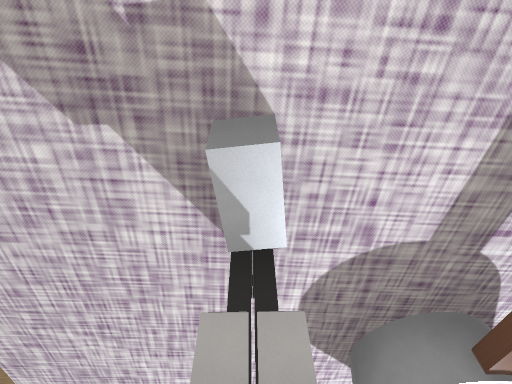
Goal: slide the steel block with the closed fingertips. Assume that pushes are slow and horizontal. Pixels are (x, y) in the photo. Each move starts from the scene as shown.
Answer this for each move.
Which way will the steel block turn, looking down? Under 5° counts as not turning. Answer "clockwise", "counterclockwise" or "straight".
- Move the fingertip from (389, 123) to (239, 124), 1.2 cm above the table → counterclockwise
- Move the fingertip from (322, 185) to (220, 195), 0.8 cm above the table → clockwise
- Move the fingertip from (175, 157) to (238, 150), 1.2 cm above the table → clockwise
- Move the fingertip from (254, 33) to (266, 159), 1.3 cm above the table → clockwise
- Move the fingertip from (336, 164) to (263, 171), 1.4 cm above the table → counterclockwise
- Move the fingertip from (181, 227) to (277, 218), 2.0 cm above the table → counterclockwise
